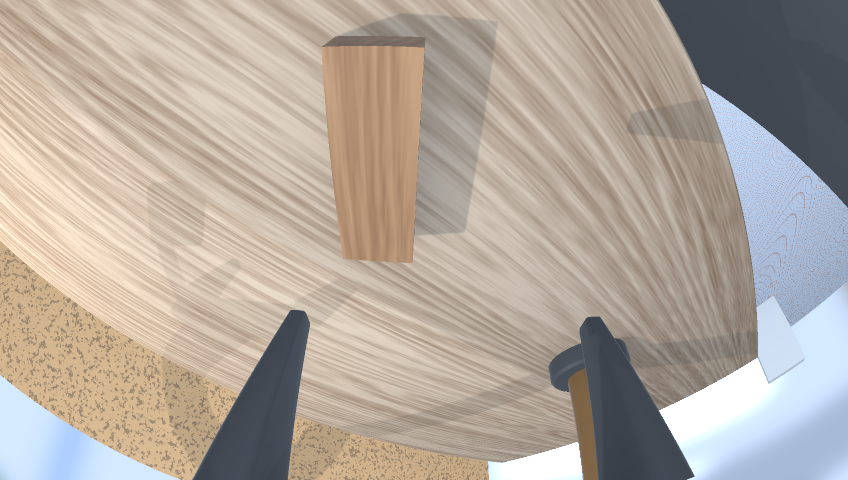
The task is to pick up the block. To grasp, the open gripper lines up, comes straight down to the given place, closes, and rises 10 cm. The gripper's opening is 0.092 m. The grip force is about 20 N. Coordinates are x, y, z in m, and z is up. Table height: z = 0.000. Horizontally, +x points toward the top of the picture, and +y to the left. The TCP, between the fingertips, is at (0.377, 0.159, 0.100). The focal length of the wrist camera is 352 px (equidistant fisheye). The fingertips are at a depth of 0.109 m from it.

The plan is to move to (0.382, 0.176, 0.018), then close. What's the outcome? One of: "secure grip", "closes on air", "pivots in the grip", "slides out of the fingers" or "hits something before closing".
secure grip

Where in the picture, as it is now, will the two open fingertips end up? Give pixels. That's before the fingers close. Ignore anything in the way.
(315, 169) and (503, 174)
